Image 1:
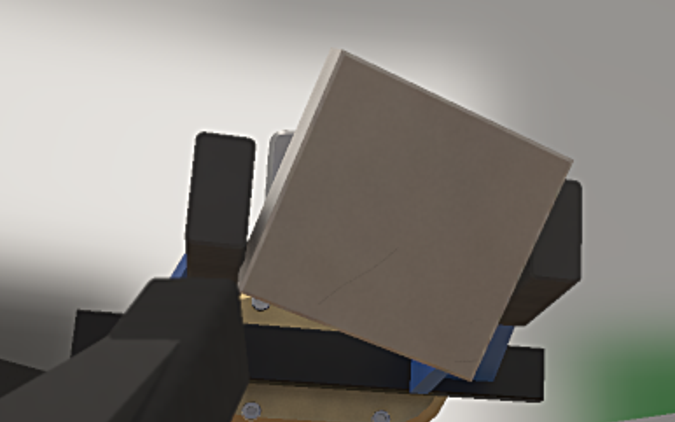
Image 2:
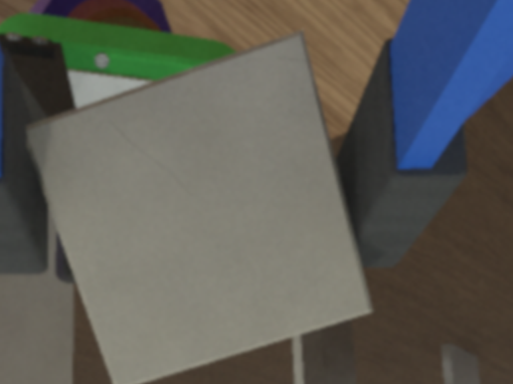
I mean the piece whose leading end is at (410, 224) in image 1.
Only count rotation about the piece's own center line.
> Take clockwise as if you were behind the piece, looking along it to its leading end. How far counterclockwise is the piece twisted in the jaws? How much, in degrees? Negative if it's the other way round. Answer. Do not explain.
+16.8

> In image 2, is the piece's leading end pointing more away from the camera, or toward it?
Away
